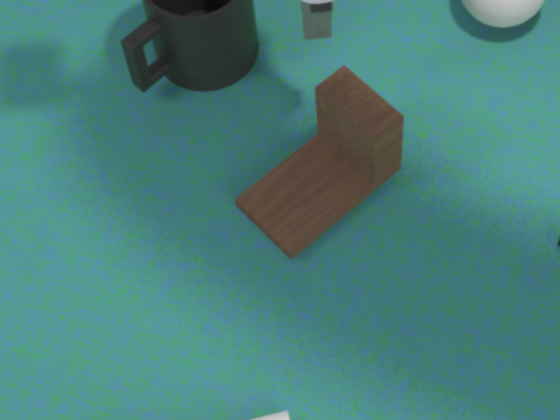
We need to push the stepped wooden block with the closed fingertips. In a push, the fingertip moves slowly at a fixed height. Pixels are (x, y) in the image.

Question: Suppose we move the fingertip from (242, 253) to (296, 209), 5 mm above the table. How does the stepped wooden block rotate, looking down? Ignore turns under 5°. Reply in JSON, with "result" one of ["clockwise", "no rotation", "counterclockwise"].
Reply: {"result": "no rotation"}
